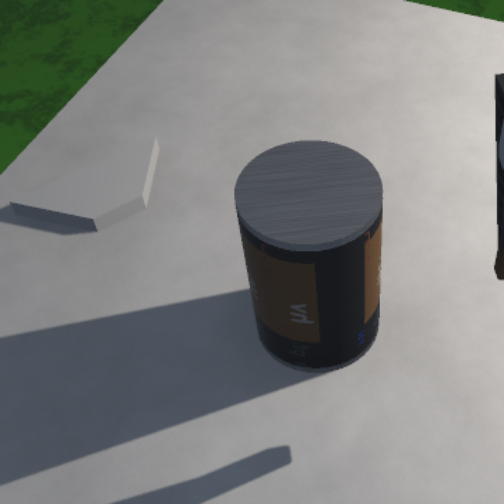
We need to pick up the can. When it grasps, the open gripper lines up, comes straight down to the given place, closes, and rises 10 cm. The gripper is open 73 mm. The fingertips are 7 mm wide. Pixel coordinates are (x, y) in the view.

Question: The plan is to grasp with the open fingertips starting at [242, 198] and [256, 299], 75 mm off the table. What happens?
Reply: It slips out as the fingers close.
